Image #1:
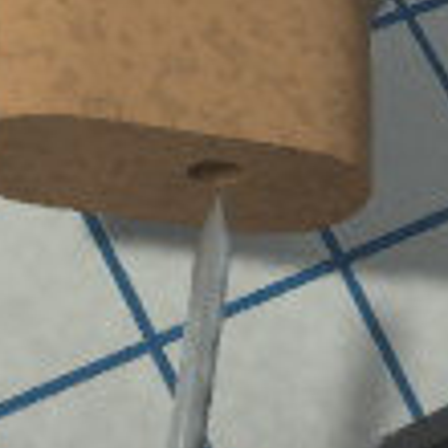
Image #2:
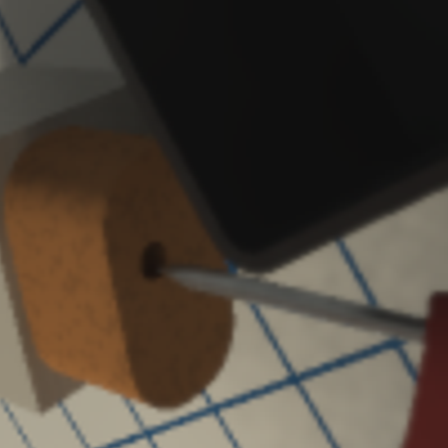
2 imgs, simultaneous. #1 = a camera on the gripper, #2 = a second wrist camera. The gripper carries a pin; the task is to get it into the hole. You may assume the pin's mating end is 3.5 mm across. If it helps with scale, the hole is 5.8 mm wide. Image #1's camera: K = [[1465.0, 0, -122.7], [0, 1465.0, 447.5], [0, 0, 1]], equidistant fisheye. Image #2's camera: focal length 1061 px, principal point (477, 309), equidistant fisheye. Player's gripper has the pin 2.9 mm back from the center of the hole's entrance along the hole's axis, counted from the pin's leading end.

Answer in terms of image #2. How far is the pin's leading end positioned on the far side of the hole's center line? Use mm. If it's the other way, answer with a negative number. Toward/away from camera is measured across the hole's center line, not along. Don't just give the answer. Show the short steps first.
Image #2: tip at (160, 268), hole at (154, 260)
Image #1: tip at (220, 194), hole at (216, 172)
Let g be the gap along the axis, d the offset away from image #2's camera, and s the offset downward in image #2
s ≈ 0.8 mm
In image #2 it looks 1.1 mm out along the axis: 0.72 g + 0.69 d = 1.1
In image #1 it looks 0.5 mm across the axis (right is positive): -0.74 d - 0.67 s = 0.5
Solving: g = 2.9 mm, d = -1.4 mm
So: -1.4
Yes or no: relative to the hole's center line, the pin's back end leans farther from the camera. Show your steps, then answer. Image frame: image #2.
If it were straight, the pin would be seen about 47° from end-on
It's seen about 54° from end-on
Its back end leans 54 - 47 = 7° farther from the camera, so its tip points closer to the camera
So: Yes
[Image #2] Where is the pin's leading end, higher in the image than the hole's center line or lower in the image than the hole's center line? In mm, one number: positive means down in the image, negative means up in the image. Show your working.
Tip at (160, 268), hole at (154, 260)
Gap along the axis ≈ 2.9 mm
Pushed straight in, it lands at (146, 264)
Its miss has a component of 5.5 px down in the image
Scale that way ≈ 6.94 px/mm
Offset = 5.5 / 6.94 = 0.8 mm
So: 0.8
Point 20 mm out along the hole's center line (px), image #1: (208, 372)
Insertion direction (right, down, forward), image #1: [0.10, -0.98, 0.20]
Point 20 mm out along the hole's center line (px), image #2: (258, 286)
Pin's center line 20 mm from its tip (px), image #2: (278, 296)
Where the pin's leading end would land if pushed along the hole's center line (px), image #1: (221, 167)
